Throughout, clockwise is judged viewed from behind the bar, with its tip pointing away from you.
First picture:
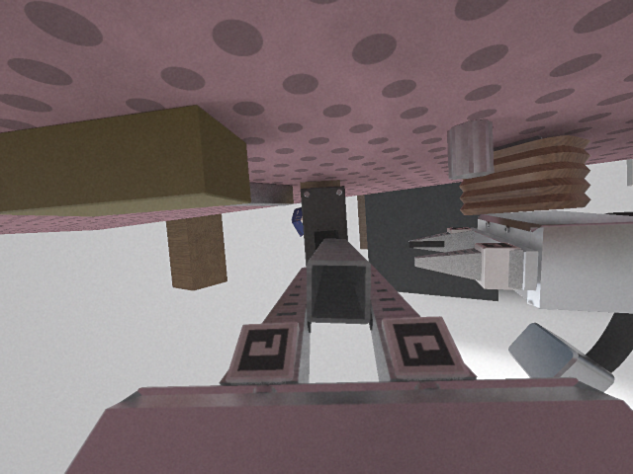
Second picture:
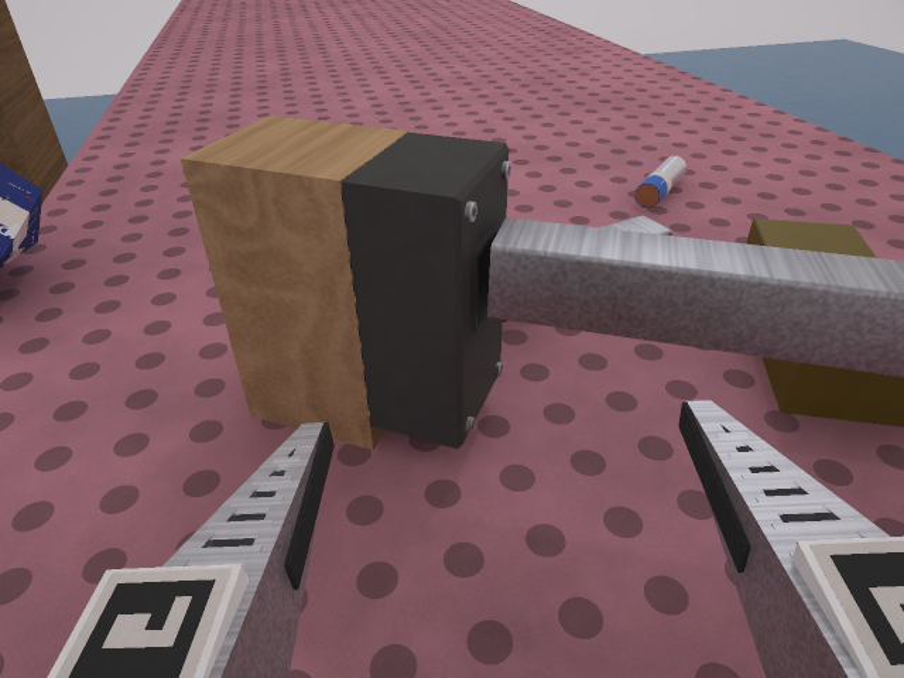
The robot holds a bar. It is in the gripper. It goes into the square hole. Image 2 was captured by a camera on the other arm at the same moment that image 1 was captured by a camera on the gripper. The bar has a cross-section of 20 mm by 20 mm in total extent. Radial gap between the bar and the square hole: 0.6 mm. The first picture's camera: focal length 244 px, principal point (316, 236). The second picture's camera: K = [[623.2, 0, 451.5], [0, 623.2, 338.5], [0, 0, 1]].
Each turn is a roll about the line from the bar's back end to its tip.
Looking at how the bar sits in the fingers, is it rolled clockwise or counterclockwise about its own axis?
Clockwise

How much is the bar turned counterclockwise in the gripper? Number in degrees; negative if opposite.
-4
